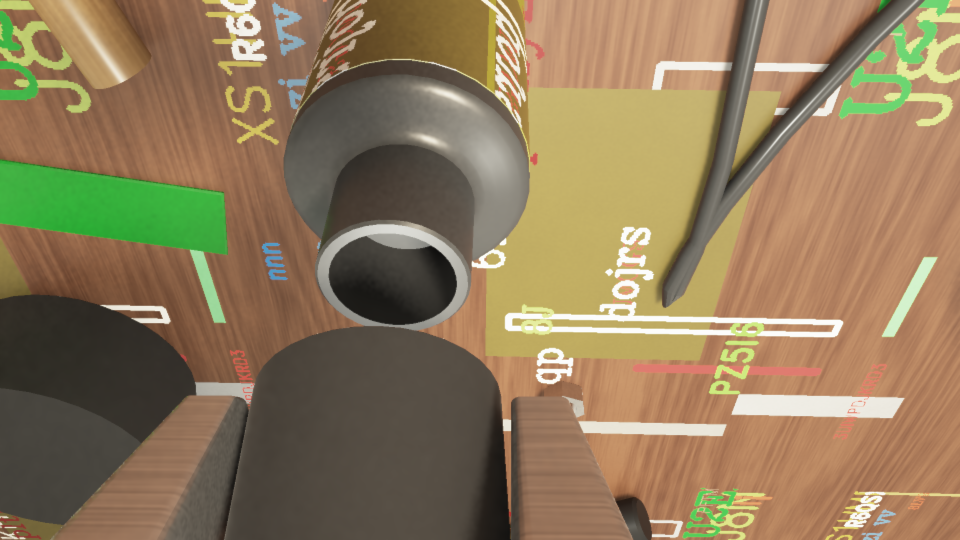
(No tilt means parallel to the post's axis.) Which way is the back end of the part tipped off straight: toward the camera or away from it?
The back end is tipped away from the camera.

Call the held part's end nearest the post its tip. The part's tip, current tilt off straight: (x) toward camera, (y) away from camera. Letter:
x

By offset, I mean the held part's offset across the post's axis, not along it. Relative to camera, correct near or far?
Near

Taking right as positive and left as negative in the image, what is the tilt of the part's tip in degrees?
-4°
